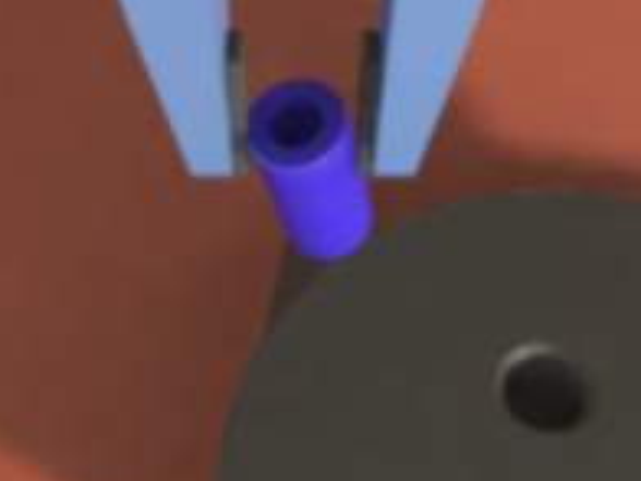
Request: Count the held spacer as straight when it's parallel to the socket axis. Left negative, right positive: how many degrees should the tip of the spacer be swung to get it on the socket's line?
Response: -6°

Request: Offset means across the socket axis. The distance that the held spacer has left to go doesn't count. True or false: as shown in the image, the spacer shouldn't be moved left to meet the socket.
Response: True

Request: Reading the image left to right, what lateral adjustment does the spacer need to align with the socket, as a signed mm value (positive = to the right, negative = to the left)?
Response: +39.0 mm

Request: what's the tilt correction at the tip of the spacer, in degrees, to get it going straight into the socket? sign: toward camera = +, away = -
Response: +13°

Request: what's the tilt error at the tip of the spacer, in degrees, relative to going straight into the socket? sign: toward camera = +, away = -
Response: -13°

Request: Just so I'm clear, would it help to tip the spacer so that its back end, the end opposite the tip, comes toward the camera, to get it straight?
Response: No
